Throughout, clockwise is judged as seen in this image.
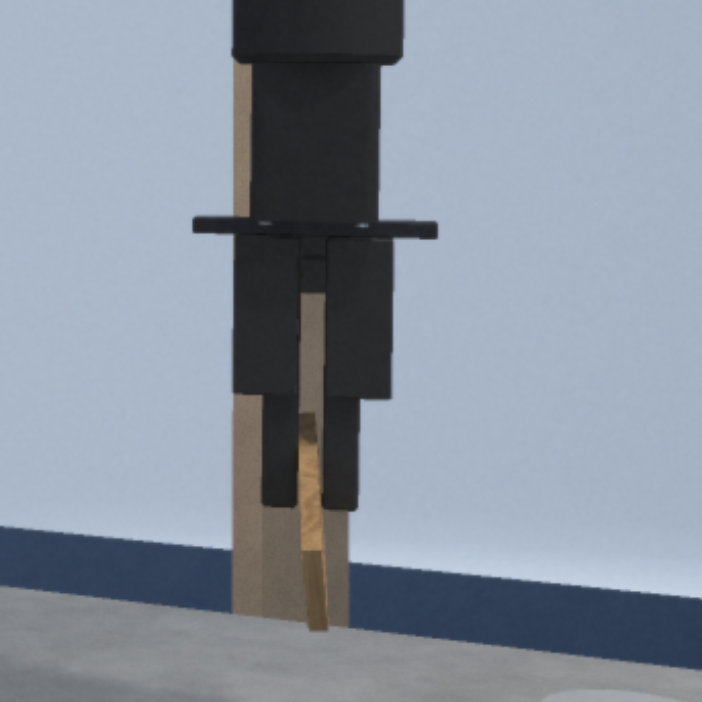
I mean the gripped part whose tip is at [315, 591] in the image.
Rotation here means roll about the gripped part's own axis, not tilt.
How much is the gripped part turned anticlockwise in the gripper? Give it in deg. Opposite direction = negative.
5
